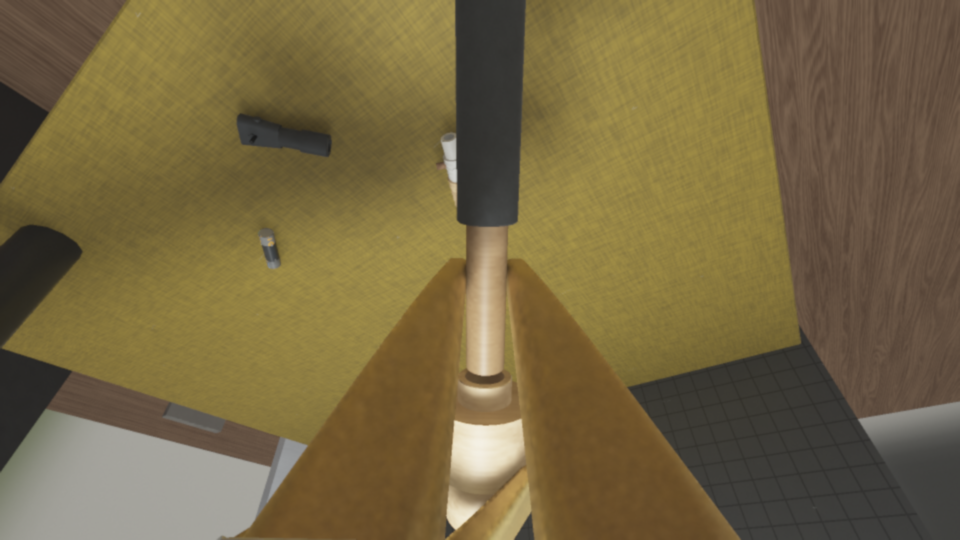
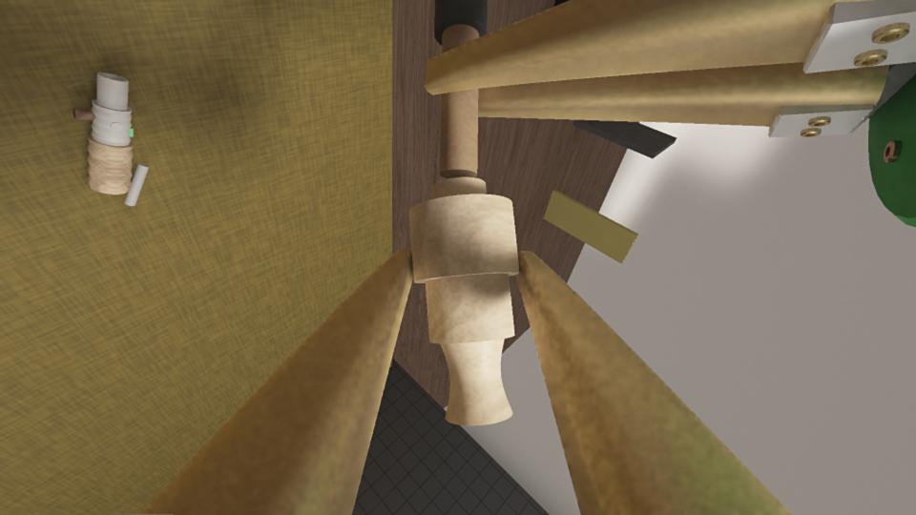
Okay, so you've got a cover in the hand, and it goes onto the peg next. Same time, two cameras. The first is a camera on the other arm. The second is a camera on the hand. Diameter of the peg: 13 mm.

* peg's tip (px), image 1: [485, 365]
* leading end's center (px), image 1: [484, 375]
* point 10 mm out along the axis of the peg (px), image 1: [484, 390]
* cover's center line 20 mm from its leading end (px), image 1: [484, 429]
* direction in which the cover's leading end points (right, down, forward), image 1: [0.00, -0.99, -0.17]
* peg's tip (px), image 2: [458, 174]
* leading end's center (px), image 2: [458, 185]
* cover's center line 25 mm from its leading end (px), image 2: [464, 258]
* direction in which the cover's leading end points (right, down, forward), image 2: [-0.08, -0.99, 0.12]
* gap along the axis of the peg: 3.9 mm
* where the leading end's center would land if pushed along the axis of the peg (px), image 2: [458, 174]
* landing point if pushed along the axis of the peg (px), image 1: [484, 365]
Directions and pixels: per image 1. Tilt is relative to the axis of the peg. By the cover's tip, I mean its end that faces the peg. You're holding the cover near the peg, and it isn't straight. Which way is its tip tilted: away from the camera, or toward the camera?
away
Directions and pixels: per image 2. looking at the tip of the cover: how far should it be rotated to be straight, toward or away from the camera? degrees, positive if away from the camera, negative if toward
-3°
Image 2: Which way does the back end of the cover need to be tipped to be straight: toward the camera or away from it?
The back end needs to be tipped away from the camera.
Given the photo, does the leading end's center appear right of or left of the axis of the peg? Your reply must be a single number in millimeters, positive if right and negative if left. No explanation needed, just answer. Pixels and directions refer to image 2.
+0.1
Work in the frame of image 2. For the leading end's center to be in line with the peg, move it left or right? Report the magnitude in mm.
0.1 mm left
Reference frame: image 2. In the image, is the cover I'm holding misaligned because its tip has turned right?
No
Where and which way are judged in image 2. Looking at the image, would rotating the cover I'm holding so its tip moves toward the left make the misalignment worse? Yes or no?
Yes
